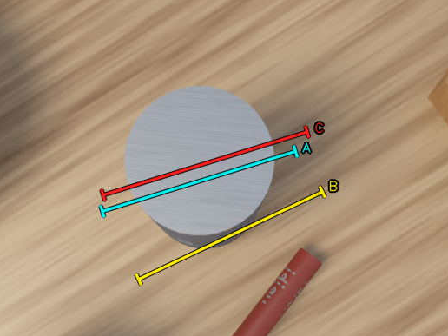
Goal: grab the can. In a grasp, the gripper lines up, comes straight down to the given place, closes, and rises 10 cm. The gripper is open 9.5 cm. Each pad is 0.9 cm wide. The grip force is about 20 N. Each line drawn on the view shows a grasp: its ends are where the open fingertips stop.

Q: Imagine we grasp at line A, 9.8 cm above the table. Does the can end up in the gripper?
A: Yes
